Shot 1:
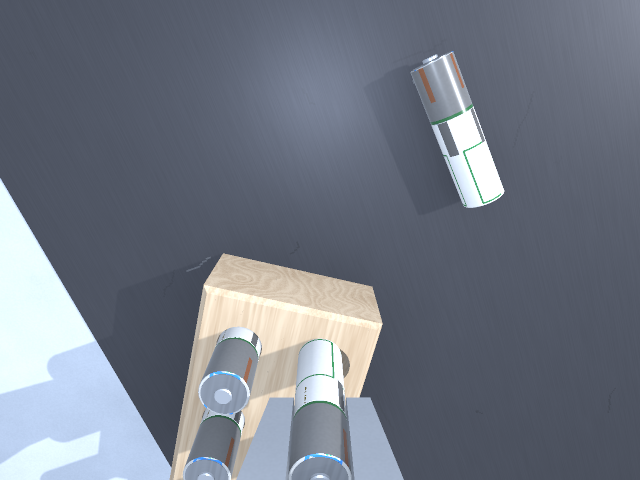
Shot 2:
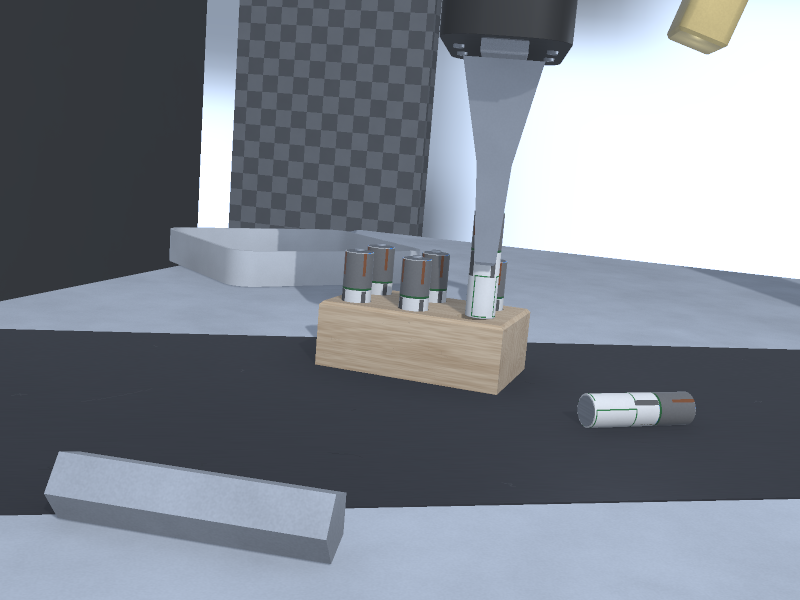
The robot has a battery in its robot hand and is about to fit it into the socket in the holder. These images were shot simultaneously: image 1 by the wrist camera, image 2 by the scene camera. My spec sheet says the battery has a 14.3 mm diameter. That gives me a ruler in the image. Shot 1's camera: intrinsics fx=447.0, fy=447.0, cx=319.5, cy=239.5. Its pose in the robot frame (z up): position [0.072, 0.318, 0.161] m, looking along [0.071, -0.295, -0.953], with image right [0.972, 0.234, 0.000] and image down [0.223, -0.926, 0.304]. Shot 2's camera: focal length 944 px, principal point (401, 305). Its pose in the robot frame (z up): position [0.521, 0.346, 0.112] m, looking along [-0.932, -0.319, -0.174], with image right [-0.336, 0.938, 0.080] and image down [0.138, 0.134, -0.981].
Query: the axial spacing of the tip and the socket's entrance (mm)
0
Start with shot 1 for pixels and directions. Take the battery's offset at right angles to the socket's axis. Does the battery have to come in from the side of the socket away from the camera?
No
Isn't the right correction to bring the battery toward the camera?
No
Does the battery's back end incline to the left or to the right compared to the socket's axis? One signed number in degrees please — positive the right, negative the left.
0
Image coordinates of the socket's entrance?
(327, 365)
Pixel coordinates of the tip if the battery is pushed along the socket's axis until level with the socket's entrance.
(320, 356)
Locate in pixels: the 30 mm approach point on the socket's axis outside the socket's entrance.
(328, 429)
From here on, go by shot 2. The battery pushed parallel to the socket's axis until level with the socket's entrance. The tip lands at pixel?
(479, 316)
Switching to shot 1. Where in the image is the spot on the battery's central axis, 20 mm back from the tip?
(320, 395)
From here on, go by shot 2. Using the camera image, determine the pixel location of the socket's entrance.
(472, 316)
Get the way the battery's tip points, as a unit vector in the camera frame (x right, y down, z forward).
[-0.08, 0.98, 0.17]
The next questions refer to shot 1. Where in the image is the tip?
(320, 357)
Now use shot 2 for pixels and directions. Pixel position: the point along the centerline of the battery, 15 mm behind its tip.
(482, 285)
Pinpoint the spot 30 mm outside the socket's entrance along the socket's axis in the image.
(478, 254)
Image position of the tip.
(479, 316)
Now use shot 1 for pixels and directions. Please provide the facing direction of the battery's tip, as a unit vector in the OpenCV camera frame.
[0.00, -0.30, 0.95]
